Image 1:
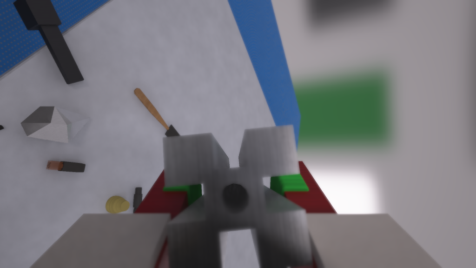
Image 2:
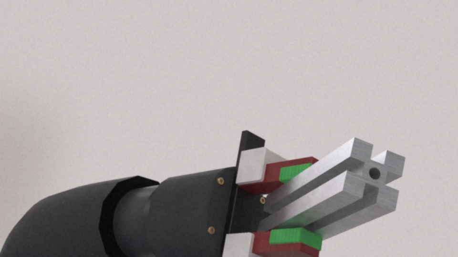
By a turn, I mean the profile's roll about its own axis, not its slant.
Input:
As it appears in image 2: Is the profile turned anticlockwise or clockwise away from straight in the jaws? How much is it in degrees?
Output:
clockwise, 6 degrees

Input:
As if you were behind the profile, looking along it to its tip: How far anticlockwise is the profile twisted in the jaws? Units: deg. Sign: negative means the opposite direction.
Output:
6
